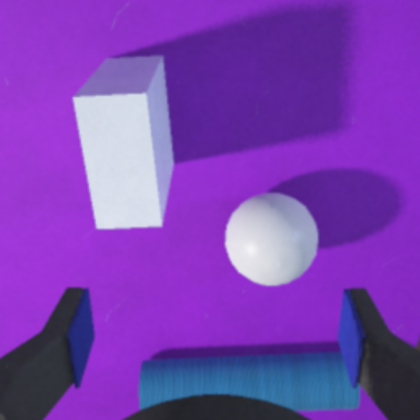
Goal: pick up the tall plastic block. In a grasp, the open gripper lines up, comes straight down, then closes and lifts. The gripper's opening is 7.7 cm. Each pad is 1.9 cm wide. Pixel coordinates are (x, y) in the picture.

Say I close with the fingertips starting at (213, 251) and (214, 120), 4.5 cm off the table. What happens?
The fingers miss it, and close on air.
